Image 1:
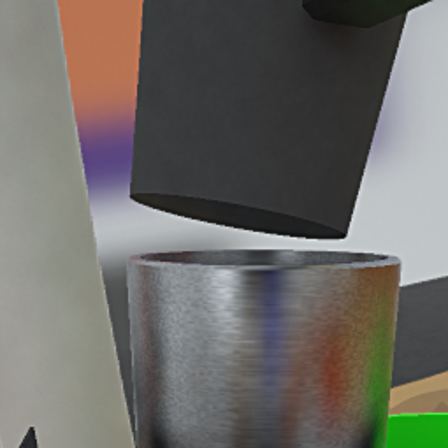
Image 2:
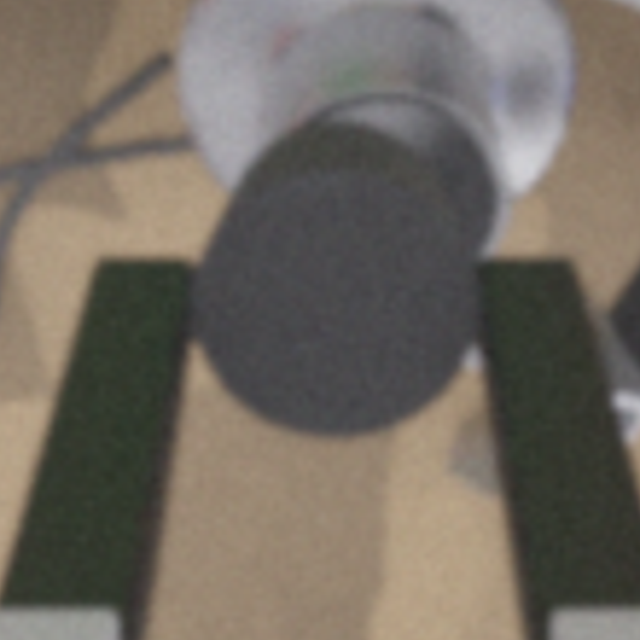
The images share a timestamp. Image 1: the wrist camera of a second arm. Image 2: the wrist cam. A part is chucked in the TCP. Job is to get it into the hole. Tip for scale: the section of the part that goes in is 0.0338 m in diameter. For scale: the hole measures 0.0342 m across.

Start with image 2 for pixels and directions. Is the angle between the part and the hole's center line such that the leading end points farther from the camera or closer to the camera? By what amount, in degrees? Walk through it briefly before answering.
Leading end at (338, 226)
30 mm back along its center line: (334, 308)
If it were straight, that would be at (338, 350)
The difference has a component of 39.7 px closer to the camera
At about 6.62 px/mm, that's 39.7 / 6.62 = 6.0 mm
Its rear end leans asin(6.0 / 30) = 12° that way, so its leading end points farther from the camera
So: farther, 12°

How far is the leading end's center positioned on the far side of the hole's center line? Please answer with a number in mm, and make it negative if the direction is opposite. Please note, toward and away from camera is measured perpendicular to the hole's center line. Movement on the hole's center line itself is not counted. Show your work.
Image 2: leading end at (338, 226), hole at (384, 206)
Image 1: leading end at (238, 218), hole at (262, 256)
Let g be the gap along the axis, d the offset away from image 2's camera, and s the offset to the right in image 2
s ≈ -6.8 mm
In image 2 it looks 2.5 mm out along the axis: 0.5 g + 0.86 d + 0.03 s = 2.5
In image 1 it looks 5.3 mm out along the axis: 1.0 g - 0.03 d - 0.05 s = 5.3
Solving: g = 5.0 mm, d = 0.3 mm
So: +0.3
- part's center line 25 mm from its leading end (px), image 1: (270, 31)
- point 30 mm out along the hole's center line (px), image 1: (266, 6)
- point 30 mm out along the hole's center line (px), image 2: (391, 324)
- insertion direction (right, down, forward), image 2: [0.00, -0.48, 0.88]
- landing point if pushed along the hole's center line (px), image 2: (338, 209)
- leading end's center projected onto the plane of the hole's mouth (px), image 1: (238, 253)
